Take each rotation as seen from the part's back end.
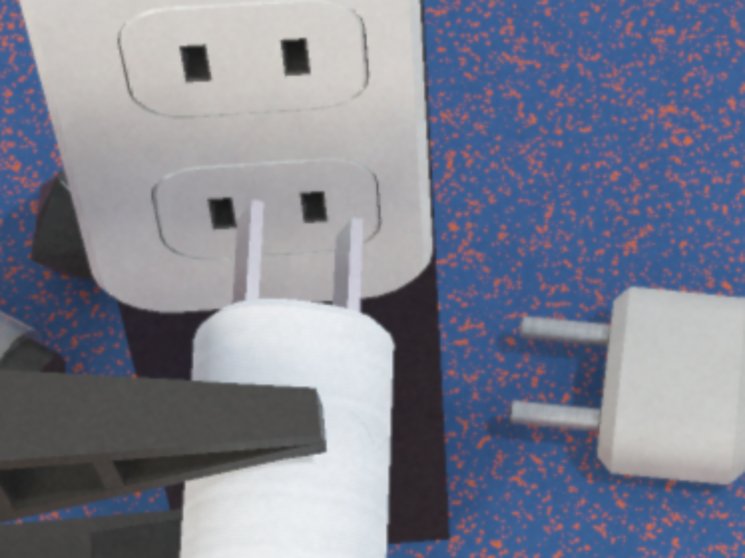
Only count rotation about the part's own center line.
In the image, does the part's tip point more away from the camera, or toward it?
Away
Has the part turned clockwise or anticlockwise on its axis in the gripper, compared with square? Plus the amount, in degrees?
Clockwise, 27°
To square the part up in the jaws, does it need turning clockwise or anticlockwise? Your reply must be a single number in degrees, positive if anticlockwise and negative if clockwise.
27
